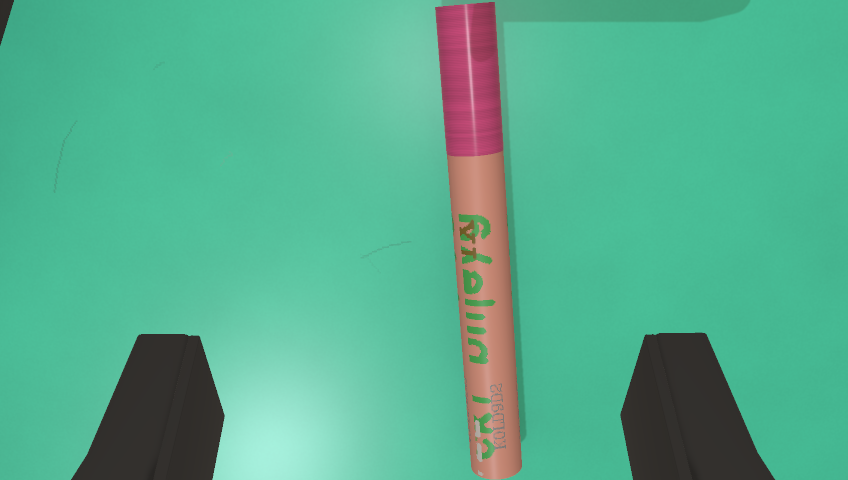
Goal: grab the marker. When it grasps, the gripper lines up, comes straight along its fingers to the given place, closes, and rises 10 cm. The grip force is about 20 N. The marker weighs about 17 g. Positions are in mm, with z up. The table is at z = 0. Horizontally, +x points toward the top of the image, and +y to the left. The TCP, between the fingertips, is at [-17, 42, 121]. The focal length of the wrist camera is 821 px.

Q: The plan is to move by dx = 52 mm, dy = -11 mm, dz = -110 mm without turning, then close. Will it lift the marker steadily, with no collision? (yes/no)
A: yes

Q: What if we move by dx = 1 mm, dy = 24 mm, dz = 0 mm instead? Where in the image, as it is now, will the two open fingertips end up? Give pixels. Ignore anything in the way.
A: [59, 369] and [478, 368]

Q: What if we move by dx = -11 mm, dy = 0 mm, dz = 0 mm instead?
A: [218, 438] and [626, 437]

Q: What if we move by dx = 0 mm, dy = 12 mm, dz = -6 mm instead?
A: [150, 360] and [549, 359]

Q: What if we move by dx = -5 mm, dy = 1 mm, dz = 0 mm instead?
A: [208, 403] and [622, 402]
